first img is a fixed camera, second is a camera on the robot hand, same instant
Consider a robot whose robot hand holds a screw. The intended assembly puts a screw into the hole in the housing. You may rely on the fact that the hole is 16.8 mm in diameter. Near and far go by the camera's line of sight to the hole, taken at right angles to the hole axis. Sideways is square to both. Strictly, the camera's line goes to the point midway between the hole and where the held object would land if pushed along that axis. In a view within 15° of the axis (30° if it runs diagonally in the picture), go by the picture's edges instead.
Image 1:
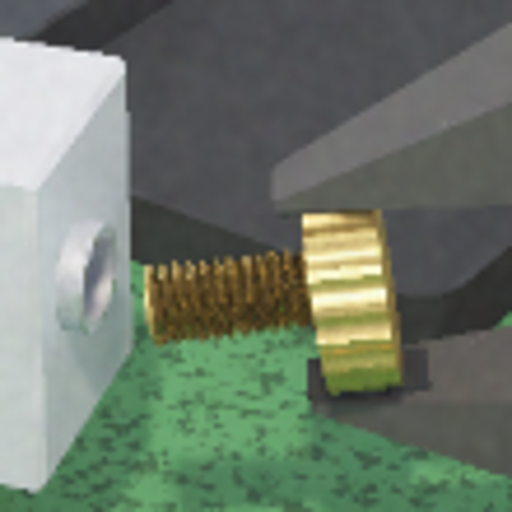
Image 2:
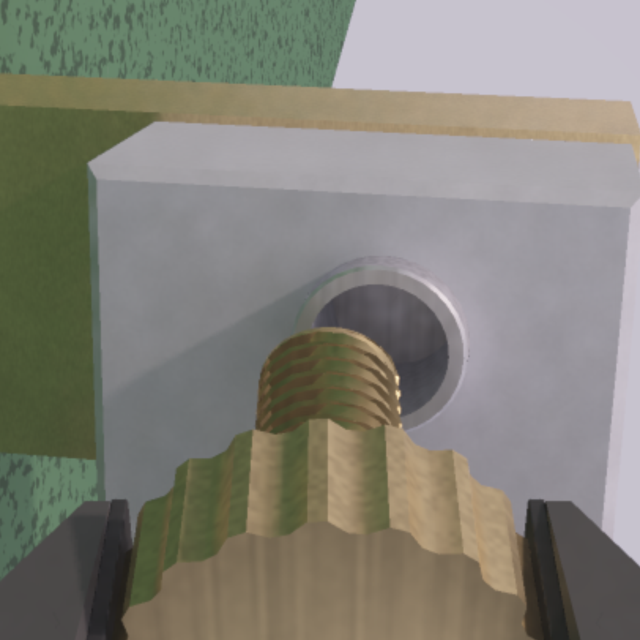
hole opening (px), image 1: (99, 278)
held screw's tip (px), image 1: (149, 306)
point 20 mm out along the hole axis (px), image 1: (201, 297)
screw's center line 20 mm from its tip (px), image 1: (256, 295)
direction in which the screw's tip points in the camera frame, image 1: [-0.96, 0.14, 0.23]
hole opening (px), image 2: (377, 353)
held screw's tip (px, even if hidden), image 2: (328, 381)
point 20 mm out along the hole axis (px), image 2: (355, 411)
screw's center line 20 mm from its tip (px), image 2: (328, 500)
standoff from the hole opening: 9.7 mm
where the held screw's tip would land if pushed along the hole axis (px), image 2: (340, 354)
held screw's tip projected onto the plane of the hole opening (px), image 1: (100, 297)
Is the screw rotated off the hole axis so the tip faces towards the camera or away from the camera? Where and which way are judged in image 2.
towards
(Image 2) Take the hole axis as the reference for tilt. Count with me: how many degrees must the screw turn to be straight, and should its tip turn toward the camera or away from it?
14.0 degrees, away from the camera.
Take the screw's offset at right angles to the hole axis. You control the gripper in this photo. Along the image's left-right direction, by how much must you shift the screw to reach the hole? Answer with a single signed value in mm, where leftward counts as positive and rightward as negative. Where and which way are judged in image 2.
-4.0 mm
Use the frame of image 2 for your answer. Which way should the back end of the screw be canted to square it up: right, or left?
It should be canted left.
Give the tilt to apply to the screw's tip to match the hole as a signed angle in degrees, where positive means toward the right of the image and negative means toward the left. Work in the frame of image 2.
+13.9°
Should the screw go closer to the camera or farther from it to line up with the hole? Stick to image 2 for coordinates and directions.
Closer
